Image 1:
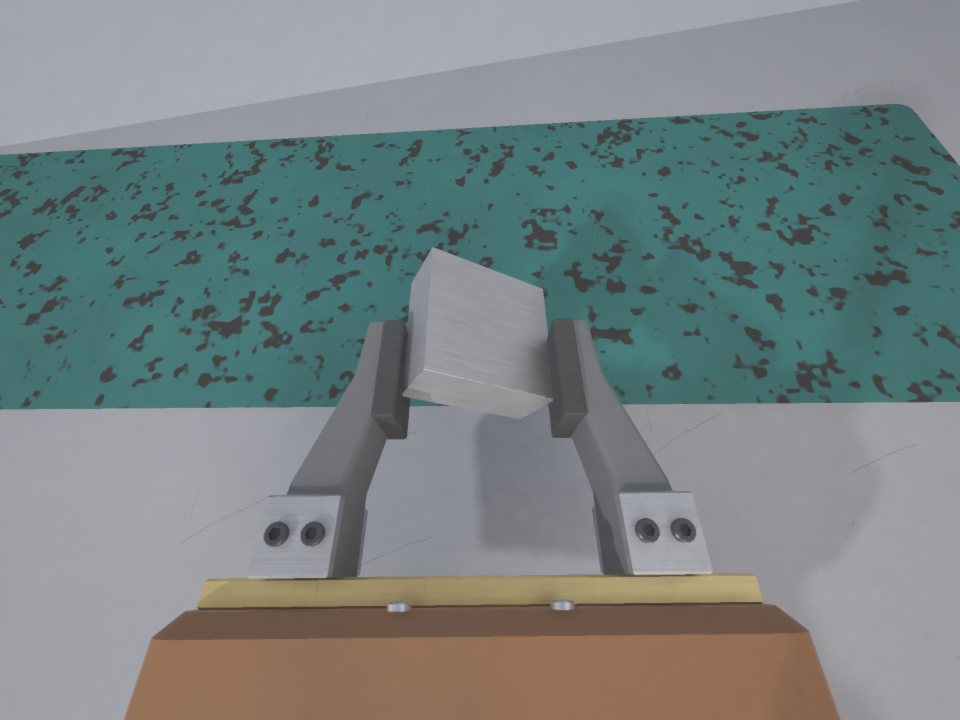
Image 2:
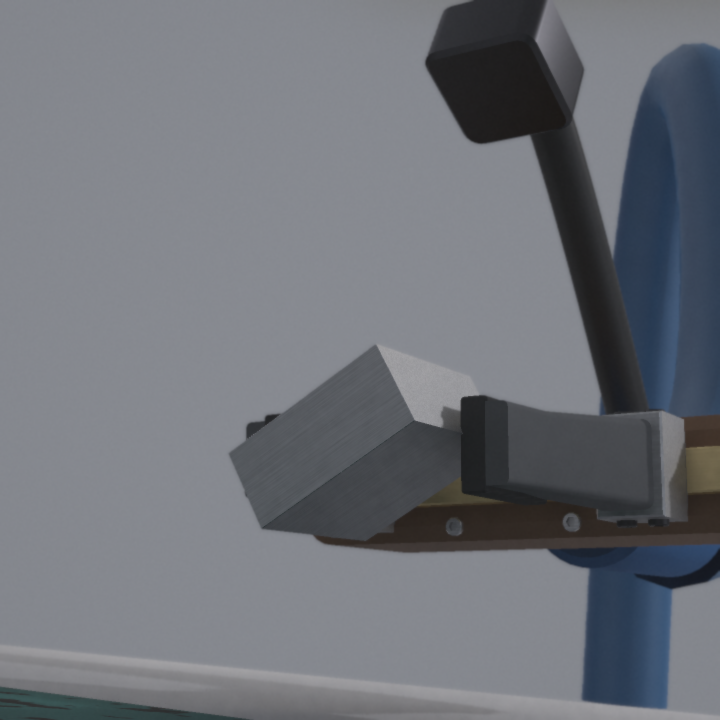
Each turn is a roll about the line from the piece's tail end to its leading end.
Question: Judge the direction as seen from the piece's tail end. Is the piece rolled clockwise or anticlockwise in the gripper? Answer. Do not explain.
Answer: Clockwise
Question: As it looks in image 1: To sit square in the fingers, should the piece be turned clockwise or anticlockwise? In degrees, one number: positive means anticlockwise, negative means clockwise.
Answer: 29
